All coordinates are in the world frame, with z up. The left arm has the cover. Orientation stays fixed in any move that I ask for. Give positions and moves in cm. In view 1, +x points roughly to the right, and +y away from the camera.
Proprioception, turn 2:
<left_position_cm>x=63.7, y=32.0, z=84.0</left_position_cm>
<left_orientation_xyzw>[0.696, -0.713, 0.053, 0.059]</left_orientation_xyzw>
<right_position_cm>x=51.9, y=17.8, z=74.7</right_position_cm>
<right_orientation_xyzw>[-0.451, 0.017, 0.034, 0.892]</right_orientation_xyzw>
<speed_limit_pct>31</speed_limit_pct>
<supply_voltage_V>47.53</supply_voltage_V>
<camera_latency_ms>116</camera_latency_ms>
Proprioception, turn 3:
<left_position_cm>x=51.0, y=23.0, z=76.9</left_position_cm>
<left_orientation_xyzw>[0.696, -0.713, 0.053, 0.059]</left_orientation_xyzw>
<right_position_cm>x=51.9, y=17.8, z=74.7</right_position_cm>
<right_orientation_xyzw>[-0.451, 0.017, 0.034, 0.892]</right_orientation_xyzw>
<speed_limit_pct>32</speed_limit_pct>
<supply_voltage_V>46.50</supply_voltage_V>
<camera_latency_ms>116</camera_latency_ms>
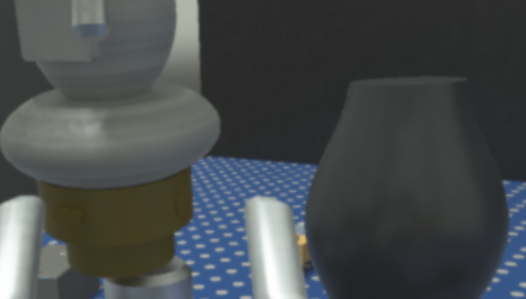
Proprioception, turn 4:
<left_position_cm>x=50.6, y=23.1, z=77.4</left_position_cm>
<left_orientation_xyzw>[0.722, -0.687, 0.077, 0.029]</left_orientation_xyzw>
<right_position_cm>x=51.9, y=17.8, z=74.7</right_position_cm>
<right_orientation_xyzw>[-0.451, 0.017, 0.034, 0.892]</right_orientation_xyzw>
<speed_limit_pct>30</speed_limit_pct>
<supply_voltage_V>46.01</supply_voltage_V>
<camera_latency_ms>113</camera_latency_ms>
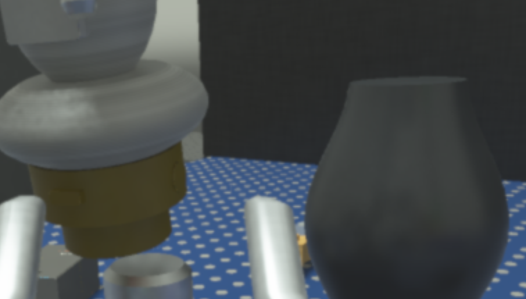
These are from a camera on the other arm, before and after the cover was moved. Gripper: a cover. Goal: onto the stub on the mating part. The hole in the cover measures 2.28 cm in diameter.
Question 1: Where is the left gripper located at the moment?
x=50.6, y=23.1, z=77.4
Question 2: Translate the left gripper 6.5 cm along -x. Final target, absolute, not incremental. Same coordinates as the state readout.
x=44.1, y=23.1, z=77.4
